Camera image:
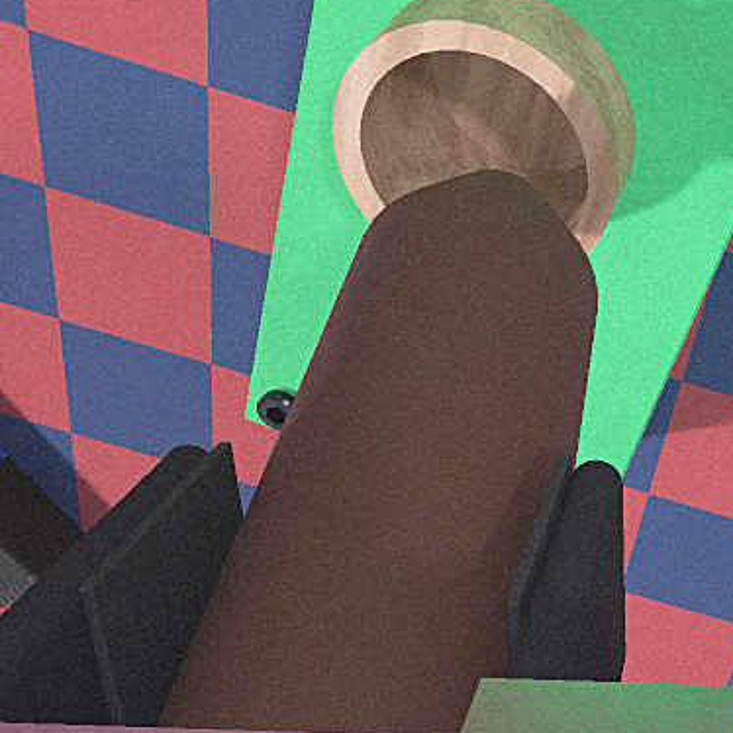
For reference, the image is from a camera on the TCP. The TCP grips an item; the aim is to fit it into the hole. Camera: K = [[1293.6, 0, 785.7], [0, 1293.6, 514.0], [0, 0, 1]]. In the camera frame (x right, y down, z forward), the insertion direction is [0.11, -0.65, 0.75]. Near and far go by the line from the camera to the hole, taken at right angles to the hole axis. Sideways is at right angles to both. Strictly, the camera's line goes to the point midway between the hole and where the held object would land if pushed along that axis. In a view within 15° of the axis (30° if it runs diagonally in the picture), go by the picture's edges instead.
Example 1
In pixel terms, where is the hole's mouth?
[474, 164]
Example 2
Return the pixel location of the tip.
[497, 220]
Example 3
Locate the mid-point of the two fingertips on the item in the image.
[408, 558]
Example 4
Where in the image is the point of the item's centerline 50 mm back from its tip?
[422, 494]
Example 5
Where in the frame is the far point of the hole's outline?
[426, 244]
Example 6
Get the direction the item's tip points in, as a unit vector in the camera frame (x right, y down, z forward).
[-0.03, -0.67, 0.75]
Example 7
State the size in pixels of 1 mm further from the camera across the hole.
7.1
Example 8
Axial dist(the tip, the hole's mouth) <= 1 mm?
no
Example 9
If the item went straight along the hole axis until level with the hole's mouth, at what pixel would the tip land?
[510, 197]
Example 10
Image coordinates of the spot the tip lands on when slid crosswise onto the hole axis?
[459, 186]
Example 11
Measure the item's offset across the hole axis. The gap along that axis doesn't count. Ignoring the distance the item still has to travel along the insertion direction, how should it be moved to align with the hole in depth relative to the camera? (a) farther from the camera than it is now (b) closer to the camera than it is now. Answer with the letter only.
b
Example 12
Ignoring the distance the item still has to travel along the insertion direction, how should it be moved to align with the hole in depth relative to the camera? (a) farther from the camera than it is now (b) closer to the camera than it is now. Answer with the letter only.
b
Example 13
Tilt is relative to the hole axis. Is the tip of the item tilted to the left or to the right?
The tip is tilted to the left.
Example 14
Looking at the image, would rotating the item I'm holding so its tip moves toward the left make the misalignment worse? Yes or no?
Yes
